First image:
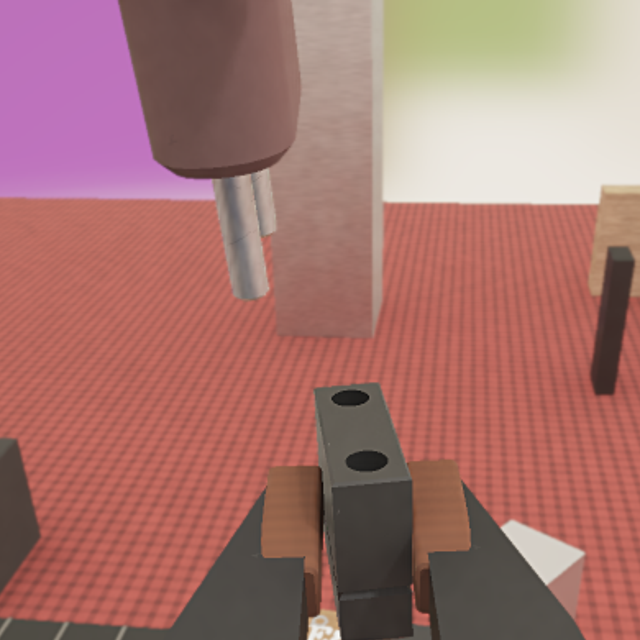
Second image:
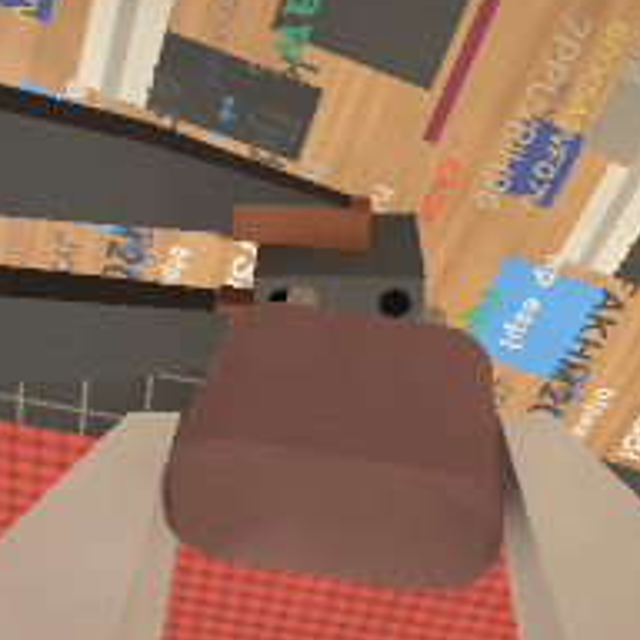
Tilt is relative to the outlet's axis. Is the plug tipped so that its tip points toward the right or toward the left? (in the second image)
Its tip points toward the right.

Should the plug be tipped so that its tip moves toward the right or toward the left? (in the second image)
Its tip should move toward the left.

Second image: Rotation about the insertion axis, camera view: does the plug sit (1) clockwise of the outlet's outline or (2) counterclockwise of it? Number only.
1

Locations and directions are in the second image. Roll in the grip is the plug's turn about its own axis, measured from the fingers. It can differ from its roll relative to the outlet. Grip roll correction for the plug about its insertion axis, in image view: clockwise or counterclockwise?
counterclockwise

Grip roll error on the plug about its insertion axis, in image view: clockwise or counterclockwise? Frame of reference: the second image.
clockwise

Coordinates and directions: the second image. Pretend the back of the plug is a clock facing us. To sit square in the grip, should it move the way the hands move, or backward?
It should move backward, 6°.

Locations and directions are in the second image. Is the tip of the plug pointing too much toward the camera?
No

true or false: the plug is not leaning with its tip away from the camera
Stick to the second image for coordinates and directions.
false

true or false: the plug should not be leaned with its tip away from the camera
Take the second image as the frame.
true

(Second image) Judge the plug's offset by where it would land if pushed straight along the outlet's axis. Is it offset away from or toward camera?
Toward

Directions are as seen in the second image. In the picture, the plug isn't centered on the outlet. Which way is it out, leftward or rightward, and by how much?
Rightward, 4.4 mm
